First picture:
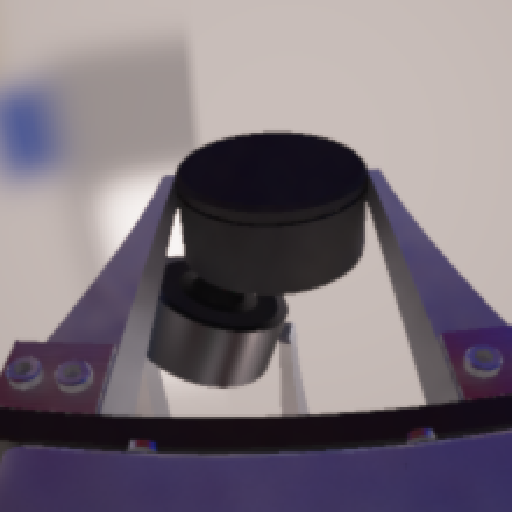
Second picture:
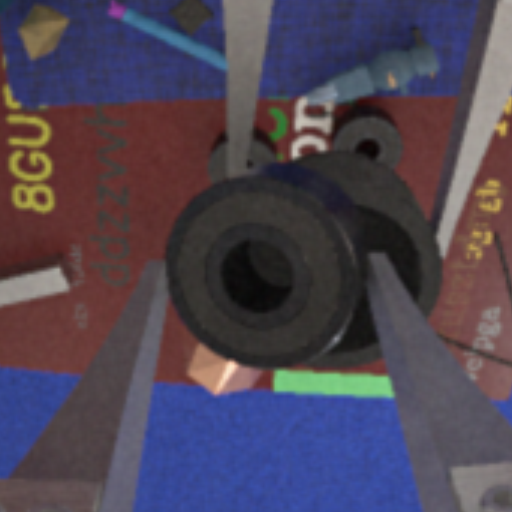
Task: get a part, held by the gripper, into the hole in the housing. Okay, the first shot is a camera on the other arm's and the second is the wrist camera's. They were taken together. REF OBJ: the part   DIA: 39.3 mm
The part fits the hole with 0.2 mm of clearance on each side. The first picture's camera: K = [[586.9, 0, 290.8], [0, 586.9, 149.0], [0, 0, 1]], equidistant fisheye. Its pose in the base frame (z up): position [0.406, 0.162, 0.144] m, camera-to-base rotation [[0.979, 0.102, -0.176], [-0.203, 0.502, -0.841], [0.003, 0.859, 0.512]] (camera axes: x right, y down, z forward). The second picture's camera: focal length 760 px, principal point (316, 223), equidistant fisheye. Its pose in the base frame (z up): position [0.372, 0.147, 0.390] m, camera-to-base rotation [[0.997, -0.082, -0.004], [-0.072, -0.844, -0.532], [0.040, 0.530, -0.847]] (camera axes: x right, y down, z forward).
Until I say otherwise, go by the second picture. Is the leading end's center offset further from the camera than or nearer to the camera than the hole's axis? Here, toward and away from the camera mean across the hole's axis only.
nearer
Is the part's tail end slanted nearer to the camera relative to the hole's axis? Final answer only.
yes
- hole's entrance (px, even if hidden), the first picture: (273, 243)
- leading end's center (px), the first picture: (218, 290)
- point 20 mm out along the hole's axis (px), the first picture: (275, 301)
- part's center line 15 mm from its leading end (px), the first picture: (205, 334)
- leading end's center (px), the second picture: (281, 253)
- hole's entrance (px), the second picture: (339, 282)
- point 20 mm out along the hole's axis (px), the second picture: (349, 326)
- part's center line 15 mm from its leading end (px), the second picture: (261, 272)
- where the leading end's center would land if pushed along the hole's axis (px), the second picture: (280, 237)
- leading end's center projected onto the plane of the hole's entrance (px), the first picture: (215, 263)
